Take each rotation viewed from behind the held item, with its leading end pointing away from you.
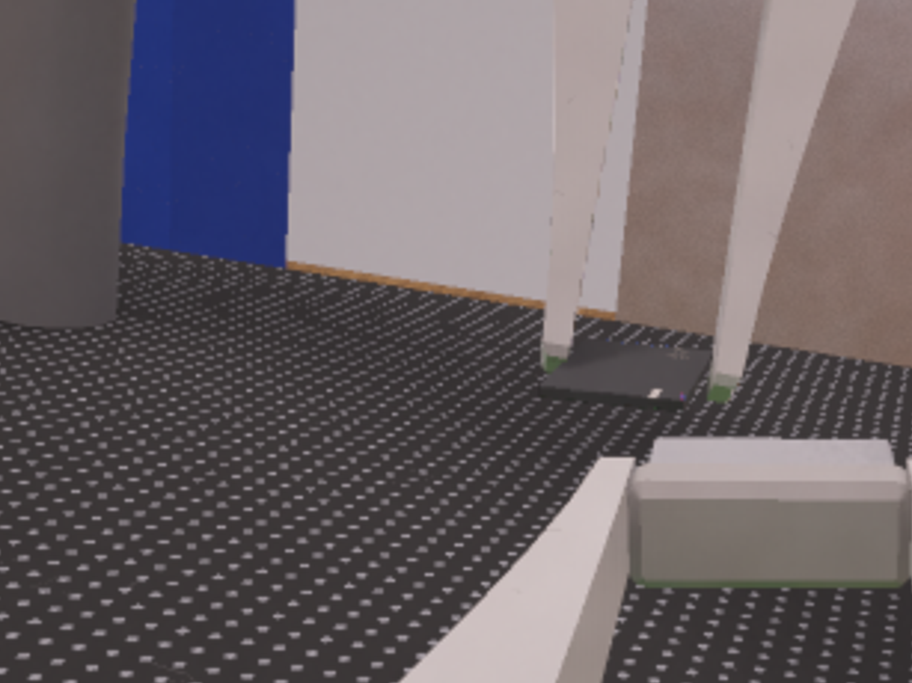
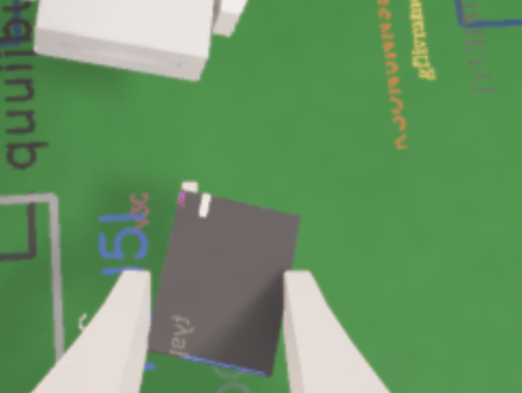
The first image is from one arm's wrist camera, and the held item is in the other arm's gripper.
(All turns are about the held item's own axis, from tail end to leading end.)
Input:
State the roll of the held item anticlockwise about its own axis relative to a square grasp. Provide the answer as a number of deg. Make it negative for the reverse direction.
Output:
-8
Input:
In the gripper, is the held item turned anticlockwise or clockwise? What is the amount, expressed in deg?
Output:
8° clockwise
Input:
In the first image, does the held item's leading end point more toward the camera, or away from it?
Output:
toward
